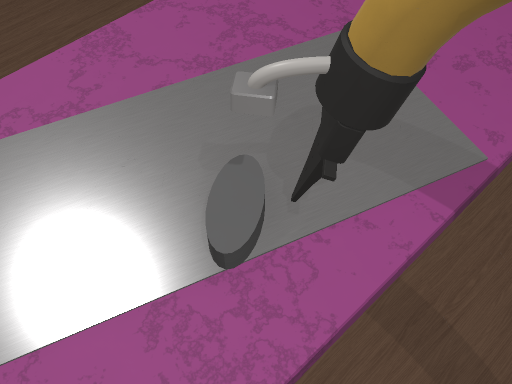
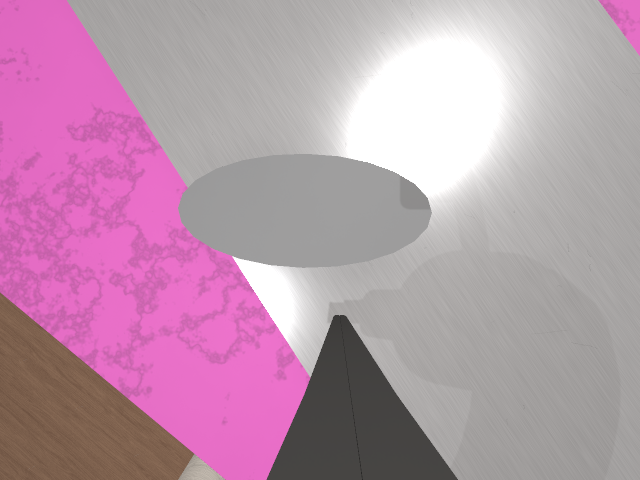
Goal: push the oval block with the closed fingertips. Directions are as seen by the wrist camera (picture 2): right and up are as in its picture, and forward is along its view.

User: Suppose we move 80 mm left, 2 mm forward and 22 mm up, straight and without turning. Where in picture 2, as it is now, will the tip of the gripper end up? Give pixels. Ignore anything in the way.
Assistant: (198, 278)

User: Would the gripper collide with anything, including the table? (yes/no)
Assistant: no
